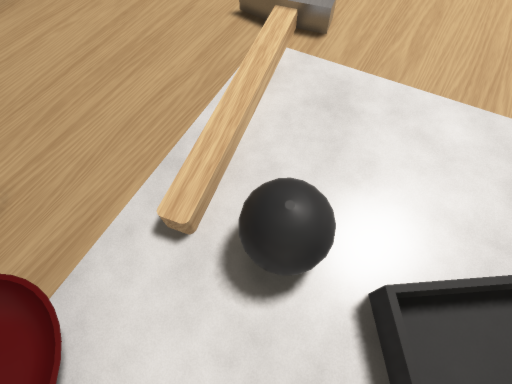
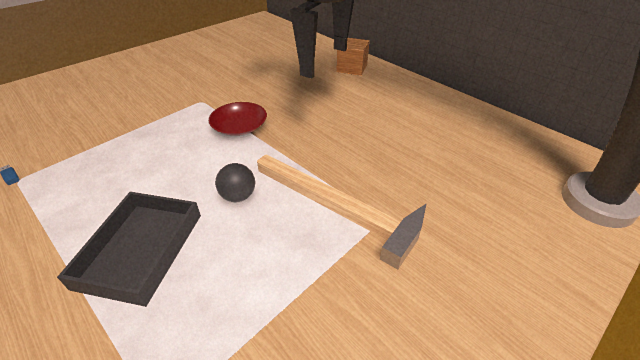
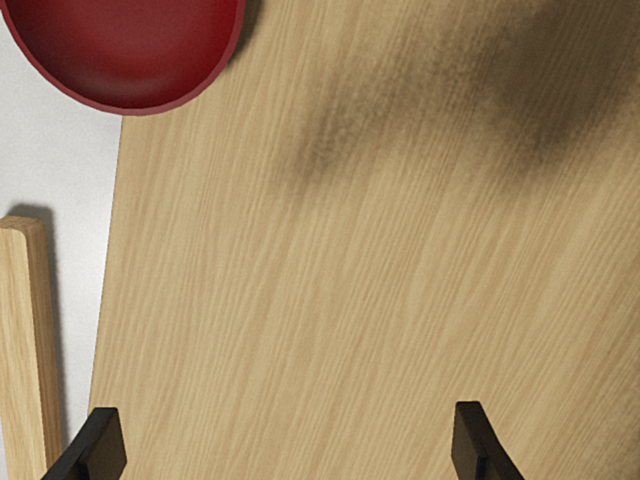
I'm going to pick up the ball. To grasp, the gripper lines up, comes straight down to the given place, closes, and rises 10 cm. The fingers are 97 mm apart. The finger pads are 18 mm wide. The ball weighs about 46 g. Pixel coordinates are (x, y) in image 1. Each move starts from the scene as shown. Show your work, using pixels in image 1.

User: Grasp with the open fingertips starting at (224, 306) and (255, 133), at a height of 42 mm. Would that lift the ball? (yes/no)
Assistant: Way in: clear.
The fingers overlap it by 6 mm from their tips.
They meet a corner or a slope.
That's too steep for friction to hold.
Answer: no

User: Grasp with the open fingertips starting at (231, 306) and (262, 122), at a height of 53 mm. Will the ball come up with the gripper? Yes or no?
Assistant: Way in: clear.
Between the pads: nothing. They close 2 mm short of it.
Answer: No

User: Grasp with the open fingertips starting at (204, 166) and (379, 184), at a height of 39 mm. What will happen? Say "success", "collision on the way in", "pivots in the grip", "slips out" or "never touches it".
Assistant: Way in: clear.
The fingers overlap it by 8 mm from their tips.
They meet a corner or a slope.
That's too steep for friction to hold.
Answer: slips out
